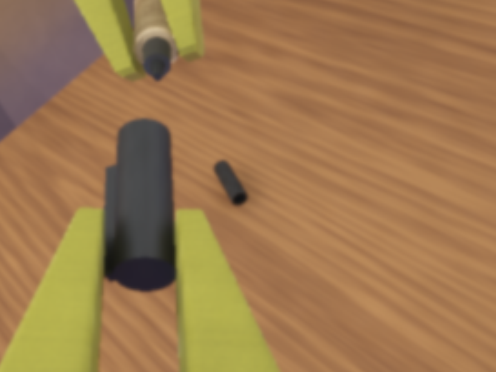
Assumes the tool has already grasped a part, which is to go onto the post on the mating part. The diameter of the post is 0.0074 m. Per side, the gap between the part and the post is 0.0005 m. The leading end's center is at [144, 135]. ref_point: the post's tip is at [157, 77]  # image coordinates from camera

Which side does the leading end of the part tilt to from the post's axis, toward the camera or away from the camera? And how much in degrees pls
Toward, 16°
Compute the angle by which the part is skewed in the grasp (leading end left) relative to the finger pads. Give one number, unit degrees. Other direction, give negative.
0
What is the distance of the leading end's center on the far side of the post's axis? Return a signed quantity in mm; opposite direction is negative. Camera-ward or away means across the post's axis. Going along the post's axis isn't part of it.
+4
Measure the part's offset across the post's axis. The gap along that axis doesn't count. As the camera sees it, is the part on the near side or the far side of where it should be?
the far side
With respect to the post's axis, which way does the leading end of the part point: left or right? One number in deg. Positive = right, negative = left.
0
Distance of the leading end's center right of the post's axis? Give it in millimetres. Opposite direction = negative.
-3
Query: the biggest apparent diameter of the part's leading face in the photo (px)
54 px
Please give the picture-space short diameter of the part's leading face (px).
36 px
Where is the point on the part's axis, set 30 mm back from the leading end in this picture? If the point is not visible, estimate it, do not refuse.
[144, 258]
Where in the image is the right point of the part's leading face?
[171, 135]
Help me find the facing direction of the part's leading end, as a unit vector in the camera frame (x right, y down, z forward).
[0.02, -0.66, 0.75]
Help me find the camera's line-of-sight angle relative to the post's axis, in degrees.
28°
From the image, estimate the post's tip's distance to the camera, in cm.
17.7 cm
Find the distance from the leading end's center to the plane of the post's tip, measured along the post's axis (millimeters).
19 mm
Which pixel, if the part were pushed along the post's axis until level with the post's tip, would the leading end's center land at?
[144, 90]
